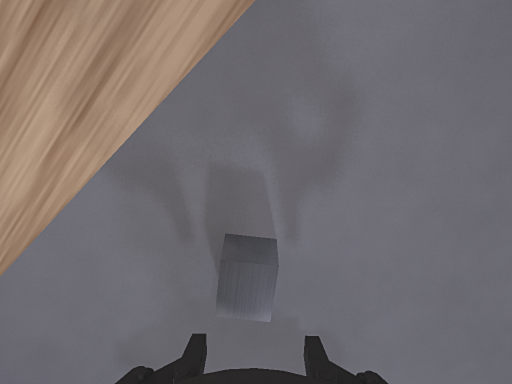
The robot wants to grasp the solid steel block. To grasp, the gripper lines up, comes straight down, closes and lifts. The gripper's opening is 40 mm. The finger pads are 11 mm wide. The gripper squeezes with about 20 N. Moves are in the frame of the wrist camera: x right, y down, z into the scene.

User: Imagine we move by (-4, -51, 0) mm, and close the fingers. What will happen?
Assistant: The fingers miss it, and close on air.

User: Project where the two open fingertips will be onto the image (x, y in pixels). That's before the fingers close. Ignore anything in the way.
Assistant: (197, 219) and (294, 221)

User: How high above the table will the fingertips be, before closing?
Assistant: 12 mm
